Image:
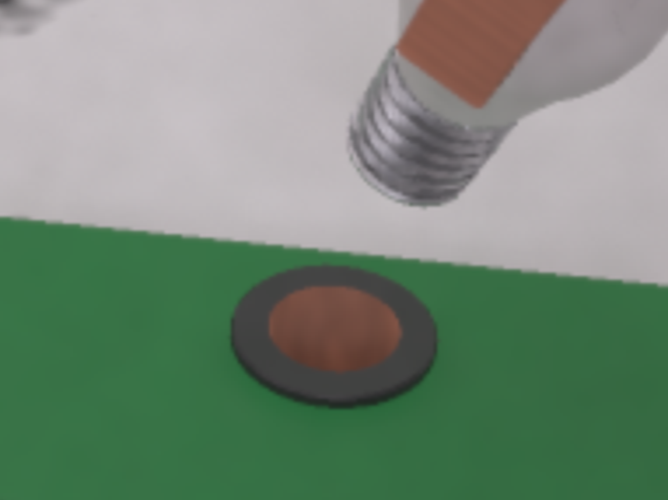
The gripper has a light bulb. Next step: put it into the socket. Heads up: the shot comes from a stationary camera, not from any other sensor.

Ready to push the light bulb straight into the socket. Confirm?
Not yet. Swing the light bulb's rear end 18° to the left and 16° away from the viewer, pivoting on its lower end. Move the light bulb 6.6 mm to the left and 2.8 mm away from the viewer. Then push it straight in.
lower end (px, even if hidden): x=408, y=152
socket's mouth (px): x=334, y=327
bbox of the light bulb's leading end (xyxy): [348, 100, 467, 206]
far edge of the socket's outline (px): x=339, y=286
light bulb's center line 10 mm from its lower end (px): x=441, y=103
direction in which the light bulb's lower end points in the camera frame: [-0.23, 0.45, 0.86]
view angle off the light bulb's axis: 42°
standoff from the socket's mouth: 31.3 mm
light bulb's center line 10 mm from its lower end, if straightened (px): x=417, y=82
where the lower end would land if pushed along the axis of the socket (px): x=382, y=346
